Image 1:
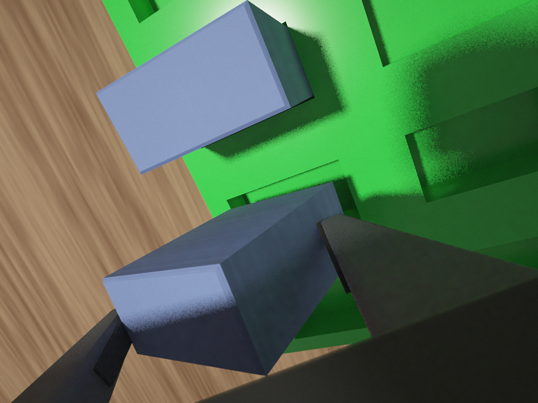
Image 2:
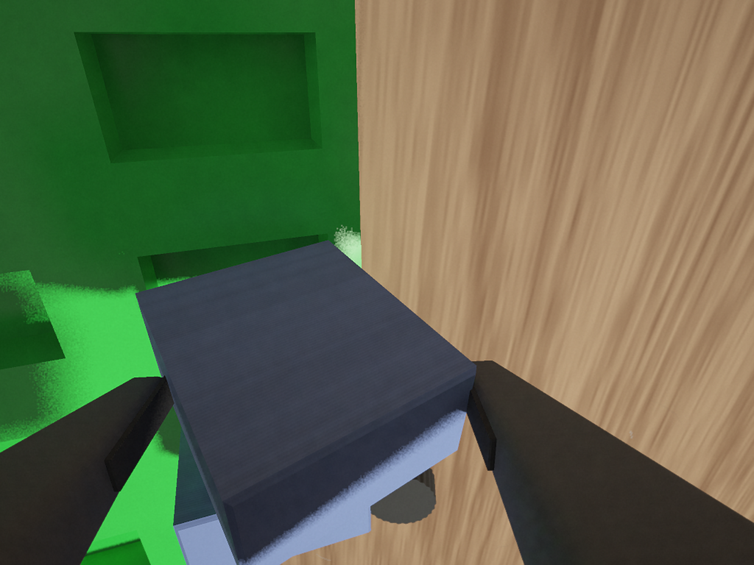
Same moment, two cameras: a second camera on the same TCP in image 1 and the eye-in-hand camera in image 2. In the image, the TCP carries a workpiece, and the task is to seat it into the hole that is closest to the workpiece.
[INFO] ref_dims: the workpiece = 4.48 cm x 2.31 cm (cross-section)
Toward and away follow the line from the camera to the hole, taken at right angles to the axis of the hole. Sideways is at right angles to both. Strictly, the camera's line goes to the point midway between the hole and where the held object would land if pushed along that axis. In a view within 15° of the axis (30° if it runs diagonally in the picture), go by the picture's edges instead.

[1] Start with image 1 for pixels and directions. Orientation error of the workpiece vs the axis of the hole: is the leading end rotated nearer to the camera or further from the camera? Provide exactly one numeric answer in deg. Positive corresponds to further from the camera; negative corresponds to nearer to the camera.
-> -7

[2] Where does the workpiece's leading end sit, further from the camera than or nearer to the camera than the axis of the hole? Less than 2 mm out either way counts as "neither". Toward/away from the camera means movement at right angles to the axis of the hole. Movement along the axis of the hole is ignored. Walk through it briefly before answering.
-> Image 1: leading end at [287, 226], hole at [291, 210]
Image 2: leading end at [246, 302], hole at [244, 287]
Let g be the gap along the axis, d the offset away from image 1's camera, and s the offset to the right in image 1
s ≈ 1.2 mm
In image 1 it looks 5.9 mm out along the axis: 0.43 g + 0.9 d - 0.01 s = 5.9
In image 2 it looks 3.7 mm out along the axis: 0.46 g - 0.65 d - 0.61 s = 3.7
Solving: g = 11.3 mm, d = 1.2 mm
Answer: neither

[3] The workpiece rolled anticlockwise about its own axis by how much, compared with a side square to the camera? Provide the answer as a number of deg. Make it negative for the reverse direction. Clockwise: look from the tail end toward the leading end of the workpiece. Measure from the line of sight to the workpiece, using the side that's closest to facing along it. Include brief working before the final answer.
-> Across its leading end, its midline runs from [276, 198] to [297, 254]
Square to the camera, that would run from [268, 203] to [306, 250]
So it's rolled about 22° clockwise
Answer: -22

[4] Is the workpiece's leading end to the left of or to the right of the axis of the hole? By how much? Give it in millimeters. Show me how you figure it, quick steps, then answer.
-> Leading end at [287, 226], hole at [291, 210]
Gap along the axis ≈ 11.3 mm
Pushed straight in, it lands at [293, 213]
Its miss has a component of 3.2 px to the right
Scale that way ≈ 2.62 px/mm
Offset = 3.2 / 2.62 = 1.2 mm
Answer: right, 1.2 mm

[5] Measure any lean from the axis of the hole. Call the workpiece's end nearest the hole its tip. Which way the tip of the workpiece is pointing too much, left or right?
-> It points too much to the right.

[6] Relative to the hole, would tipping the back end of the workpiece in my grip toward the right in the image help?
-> Yes
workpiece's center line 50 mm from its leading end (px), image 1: [181, 310]
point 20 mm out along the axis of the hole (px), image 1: [280, 233]
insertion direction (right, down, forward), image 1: [0.24, -0.36, 0.90]
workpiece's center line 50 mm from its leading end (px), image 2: [357, 454]
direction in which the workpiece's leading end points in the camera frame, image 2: [-0.57, -0.48, 0.66]
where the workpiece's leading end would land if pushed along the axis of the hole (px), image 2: [243, 281]
